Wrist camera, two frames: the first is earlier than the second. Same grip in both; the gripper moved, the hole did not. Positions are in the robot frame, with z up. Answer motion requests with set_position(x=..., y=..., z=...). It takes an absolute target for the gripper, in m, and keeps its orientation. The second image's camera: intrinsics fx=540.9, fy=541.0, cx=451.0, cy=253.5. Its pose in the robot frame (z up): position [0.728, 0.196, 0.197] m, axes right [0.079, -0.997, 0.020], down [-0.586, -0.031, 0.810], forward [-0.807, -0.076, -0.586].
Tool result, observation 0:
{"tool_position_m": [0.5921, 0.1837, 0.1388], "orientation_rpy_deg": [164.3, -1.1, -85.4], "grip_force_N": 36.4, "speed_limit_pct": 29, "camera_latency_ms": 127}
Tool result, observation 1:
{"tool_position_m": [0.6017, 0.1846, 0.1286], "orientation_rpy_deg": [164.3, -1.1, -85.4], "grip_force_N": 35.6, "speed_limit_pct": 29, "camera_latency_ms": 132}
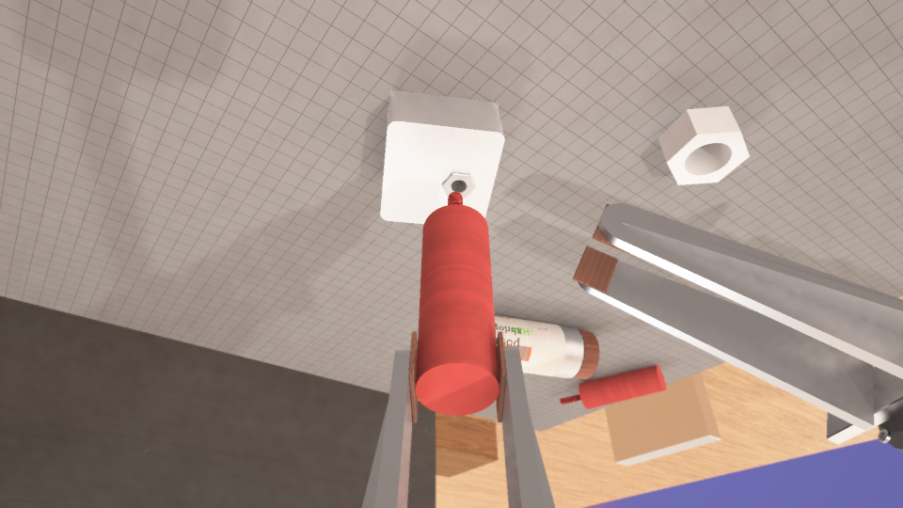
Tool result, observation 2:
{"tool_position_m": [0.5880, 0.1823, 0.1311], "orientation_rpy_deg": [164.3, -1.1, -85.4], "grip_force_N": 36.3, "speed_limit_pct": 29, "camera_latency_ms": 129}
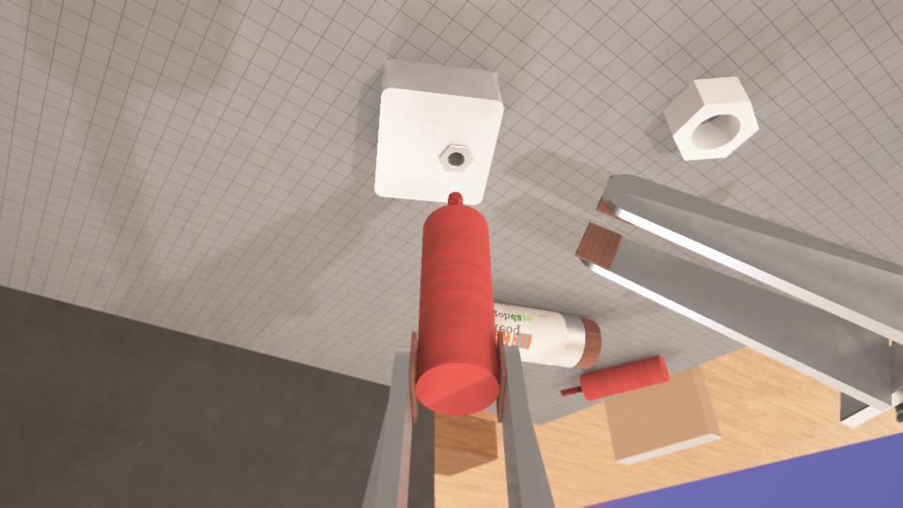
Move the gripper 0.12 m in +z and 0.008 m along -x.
set_position(x=0.5800, y=0.1823, z=0.2511)
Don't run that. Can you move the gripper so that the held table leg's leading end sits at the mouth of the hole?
set_position(x=0.5886, y=0.1816, z=0.1102)
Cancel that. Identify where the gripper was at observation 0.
[0.5921, 0.1837, 0.1388]
